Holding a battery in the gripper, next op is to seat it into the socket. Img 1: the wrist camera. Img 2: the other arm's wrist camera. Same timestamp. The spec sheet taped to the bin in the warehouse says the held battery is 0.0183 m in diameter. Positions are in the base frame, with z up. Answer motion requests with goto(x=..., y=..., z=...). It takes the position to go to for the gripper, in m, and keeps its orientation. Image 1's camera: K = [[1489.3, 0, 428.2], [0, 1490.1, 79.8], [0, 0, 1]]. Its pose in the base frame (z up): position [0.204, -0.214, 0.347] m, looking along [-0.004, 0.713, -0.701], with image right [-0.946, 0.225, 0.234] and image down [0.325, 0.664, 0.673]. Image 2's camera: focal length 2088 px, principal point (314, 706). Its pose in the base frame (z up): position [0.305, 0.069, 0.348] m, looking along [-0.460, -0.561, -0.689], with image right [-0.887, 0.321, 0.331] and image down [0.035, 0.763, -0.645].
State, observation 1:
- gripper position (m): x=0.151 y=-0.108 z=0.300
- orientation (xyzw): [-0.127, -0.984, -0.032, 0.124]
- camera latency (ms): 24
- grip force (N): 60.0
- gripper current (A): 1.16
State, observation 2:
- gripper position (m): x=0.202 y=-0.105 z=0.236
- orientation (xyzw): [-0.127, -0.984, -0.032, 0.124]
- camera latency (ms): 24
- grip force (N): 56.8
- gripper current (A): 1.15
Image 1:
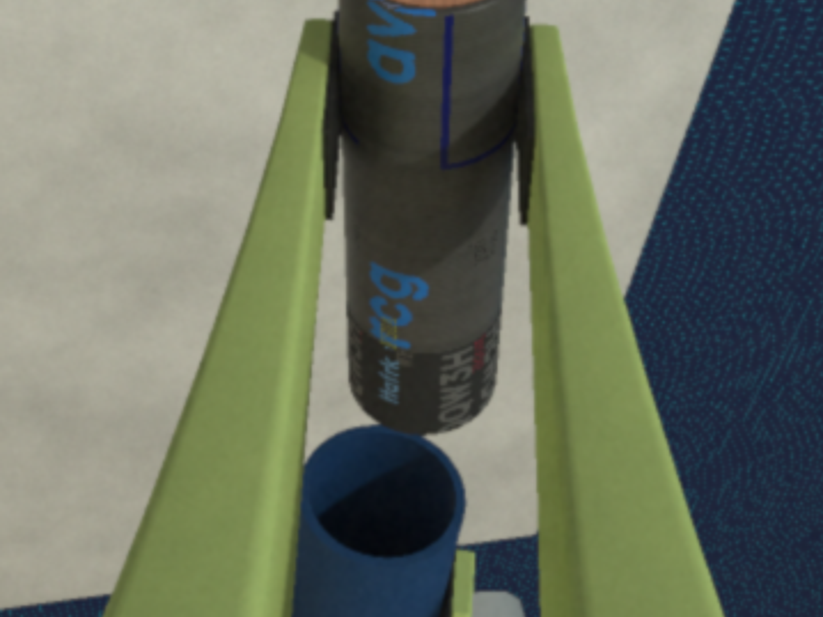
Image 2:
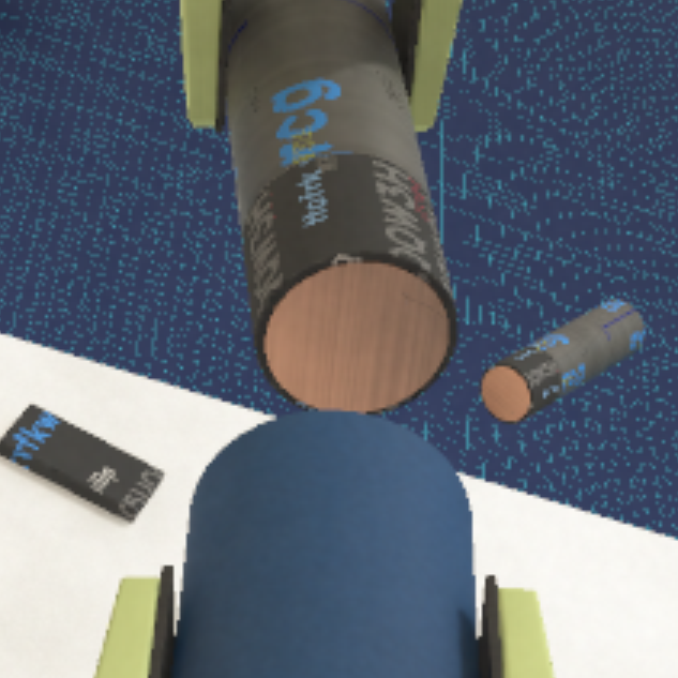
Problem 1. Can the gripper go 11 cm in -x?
goto(x=0.092, y=-0.105, z=0.236)

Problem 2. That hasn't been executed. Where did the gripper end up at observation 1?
x=0.151 y=-0.108 z=0.300

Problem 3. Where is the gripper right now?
x=0.202 y=-0.105 z=0.236

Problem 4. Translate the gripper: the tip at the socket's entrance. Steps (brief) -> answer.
Now at x=0.202 y=-0.105 z=0.236
Move by x=0.011 y=0.023 z=0.000
x: 0.202 + 0.011 = 0.213
y: -0.105 + 0.023 = -0.082
z: 0.236 + 0.000 = 0.236
Answer: goto(x=0.213, y=-0.082, z=0.236)
